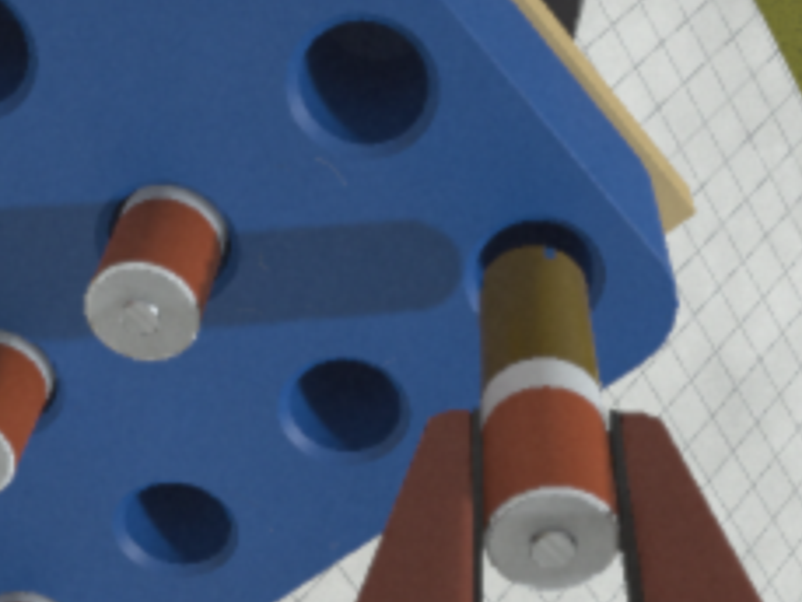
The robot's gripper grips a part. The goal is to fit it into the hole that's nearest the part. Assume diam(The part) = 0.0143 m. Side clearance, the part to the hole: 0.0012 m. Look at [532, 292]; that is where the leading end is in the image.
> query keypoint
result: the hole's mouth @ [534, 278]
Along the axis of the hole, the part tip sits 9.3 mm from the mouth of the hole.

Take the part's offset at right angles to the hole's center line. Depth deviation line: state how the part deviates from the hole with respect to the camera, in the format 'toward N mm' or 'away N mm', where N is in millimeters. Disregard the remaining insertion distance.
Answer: toward 3 mm

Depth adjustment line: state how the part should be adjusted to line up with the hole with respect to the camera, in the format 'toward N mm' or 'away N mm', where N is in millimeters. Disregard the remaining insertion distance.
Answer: away 3 mm
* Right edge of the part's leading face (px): [586, 288]
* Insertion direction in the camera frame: [-0.01, -0.58, 0.81]
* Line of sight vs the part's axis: 31°
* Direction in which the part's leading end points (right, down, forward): [-0.02, -0.60, 0.80]
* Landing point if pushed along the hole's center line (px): [529, 258]
